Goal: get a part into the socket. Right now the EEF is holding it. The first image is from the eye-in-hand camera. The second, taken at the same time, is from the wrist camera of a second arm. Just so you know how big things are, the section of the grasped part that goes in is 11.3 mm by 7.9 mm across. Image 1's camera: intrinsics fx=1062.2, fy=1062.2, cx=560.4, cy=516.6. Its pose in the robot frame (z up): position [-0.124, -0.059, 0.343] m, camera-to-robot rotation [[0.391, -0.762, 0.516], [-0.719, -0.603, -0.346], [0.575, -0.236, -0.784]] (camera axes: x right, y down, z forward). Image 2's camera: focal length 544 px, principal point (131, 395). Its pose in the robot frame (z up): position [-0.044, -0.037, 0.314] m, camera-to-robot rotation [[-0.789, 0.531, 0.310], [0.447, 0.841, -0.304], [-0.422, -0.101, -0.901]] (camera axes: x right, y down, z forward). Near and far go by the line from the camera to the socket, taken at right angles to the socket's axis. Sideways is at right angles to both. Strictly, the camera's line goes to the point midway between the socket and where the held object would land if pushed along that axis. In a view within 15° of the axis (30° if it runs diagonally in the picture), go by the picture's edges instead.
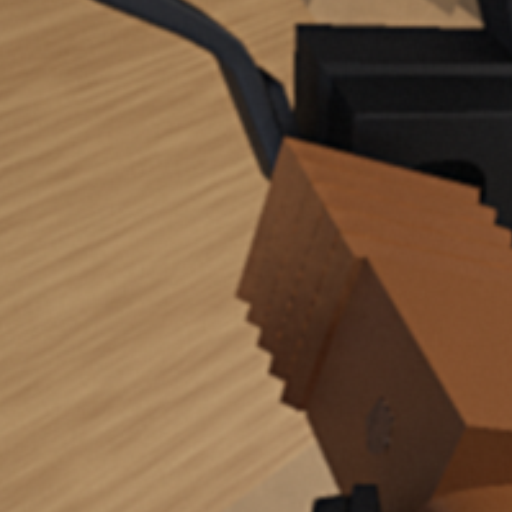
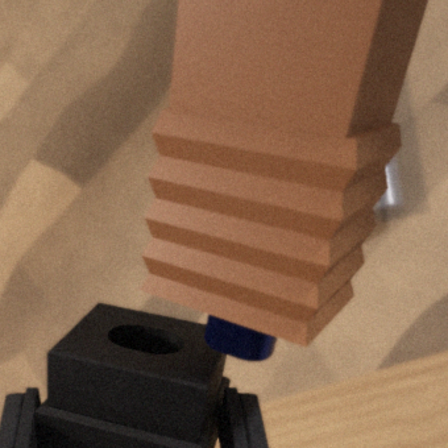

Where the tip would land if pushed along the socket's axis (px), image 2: (235, 357)
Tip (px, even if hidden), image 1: (337, 206)
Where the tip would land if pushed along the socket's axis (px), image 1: (332, 198)

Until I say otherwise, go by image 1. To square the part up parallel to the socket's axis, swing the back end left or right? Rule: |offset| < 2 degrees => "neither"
neither

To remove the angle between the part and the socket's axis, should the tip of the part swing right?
Yes

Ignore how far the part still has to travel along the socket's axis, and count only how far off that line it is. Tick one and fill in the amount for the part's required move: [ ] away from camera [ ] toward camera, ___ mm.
Away from camera, 8 mm

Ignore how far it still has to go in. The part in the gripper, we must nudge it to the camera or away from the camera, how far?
Away from the camera, 8 mm.
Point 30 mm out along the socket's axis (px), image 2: (166, 141)
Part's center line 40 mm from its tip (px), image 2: (298, 44)
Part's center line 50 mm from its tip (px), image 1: (484, 453)
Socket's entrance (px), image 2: (145, 338)

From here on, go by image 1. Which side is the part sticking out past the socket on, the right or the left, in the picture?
left

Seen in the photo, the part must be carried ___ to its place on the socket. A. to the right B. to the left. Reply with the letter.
A

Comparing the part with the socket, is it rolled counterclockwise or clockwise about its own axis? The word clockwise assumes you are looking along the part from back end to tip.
Clockwise

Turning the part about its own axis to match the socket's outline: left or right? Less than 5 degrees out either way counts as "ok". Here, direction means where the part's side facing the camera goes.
Left
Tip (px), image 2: (238, 346)
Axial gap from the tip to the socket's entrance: 2 mm

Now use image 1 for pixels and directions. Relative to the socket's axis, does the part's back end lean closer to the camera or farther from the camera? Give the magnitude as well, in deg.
Closer, 1.9 degrees

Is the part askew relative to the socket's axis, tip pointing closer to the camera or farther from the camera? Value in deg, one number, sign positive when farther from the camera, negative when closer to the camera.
1.9
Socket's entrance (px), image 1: (442, 192)
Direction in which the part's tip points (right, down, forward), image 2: [-0.06, 0.82, 0.57]
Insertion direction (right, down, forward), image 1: [-0.41, -0.70, 0.59]

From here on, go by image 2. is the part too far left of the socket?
no

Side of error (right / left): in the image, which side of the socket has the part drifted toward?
Right
